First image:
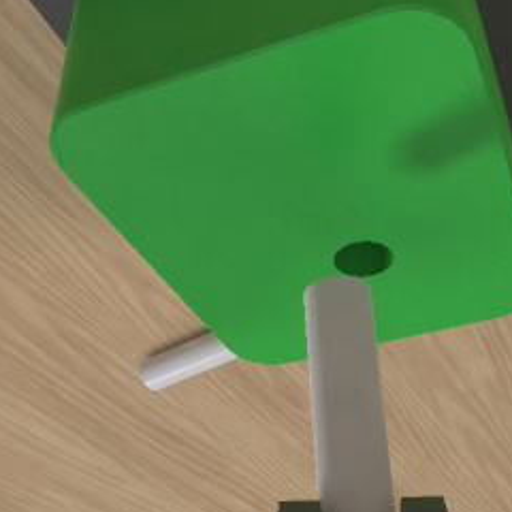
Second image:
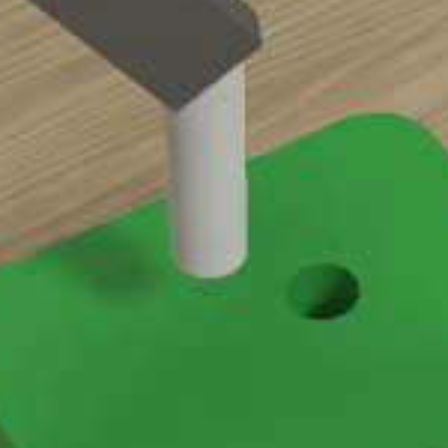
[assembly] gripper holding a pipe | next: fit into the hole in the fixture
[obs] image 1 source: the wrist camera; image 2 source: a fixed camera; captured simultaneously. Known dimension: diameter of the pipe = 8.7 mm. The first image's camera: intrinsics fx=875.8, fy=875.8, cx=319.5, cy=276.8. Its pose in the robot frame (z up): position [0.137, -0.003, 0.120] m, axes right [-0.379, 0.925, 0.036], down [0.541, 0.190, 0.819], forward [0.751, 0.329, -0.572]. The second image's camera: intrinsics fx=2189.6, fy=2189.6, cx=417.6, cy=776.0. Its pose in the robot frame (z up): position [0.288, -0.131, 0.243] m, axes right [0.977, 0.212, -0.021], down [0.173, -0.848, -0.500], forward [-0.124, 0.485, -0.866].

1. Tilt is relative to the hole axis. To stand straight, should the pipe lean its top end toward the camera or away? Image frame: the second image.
toward
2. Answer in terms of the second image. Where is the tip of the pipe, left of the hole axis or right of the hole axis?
left
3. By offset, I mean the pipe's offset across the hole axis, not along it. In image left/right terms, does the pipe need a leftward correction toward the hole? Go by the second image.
No
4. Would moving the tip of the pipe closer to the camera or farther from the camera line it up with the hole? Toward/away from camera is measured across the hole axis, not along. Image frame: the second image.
farther
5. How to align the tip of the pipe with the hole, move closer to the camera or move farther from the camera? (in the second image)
farther
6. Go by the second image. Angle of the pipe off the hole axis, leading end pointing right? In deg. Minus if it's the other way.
-4.7
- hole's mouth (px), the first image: (363,259)
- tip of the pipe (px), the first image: (337,293)
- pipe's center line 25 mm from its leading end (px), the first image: (354,482)
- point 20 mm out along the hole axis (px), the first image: (372,376)
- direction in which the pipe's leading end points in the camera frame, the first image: [-0.07, -0.86, 0.50]
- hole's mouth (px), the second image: (323,291)
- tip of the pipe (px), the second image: (208,250)
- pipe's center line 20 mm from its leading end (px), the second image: (203,111)
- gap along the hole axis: 14.8 mm
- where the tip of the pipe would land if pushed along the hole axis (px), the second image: (221,337)
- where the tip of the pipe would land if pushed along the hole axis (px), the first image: (332,205)
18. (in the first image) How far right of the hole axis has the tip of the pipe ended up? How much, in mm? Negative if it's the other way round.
-4.0
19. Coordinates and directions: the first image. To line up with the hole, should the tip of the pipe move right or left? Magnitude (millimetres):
right, 4.0 mm
